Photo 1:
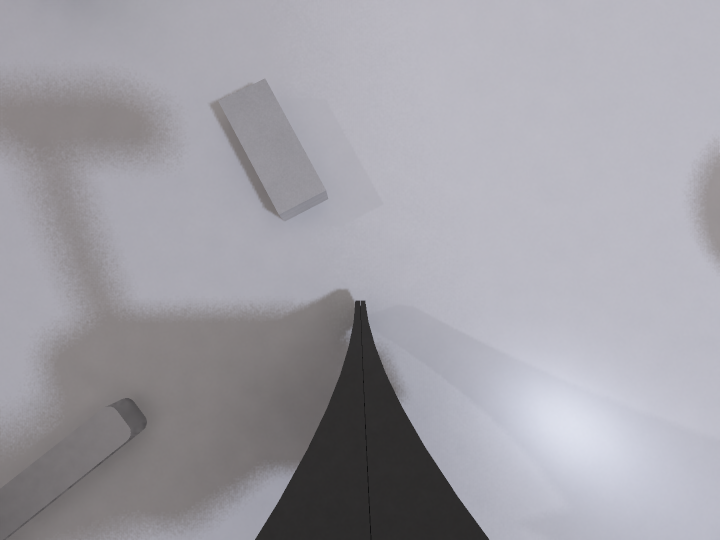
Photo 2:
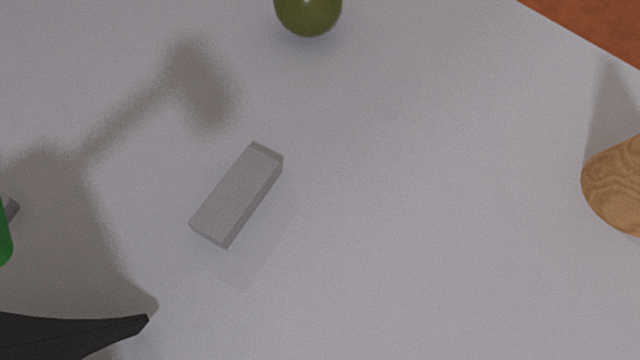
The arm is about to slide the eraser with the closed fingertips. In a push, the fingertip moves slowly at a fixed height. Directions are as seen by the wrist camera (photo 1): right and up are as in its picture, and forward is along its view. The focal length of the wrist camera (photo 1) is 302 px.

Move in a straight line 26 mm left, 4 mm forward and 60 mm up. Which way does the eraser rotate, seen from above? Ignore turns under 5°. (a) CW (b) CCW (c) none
b

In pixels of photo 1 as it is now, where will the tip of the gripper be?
(304, 177)

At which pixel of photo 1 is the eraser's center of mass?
(275, 152)

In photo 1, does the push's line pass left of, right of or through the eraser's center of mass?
Right of it
